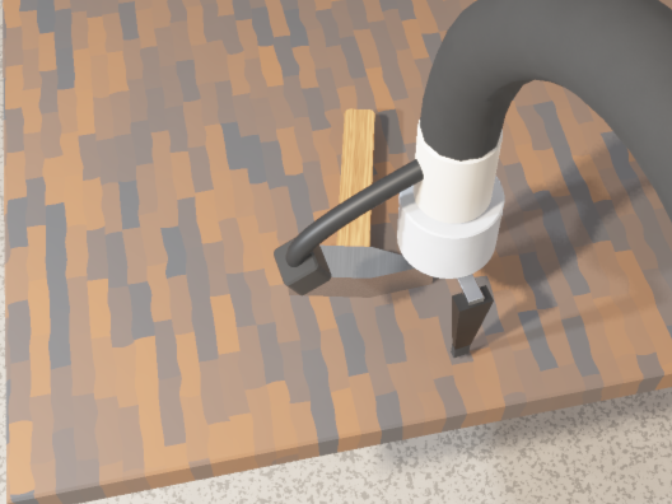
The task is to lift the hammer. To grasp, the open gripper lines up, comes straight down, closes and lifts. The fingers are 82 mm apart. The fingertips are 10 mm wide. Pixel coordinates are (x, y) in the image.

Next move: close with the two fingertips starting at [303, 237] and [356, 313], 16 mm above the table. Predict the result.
It swings in the fingers, since they grip too far from its center of mass.
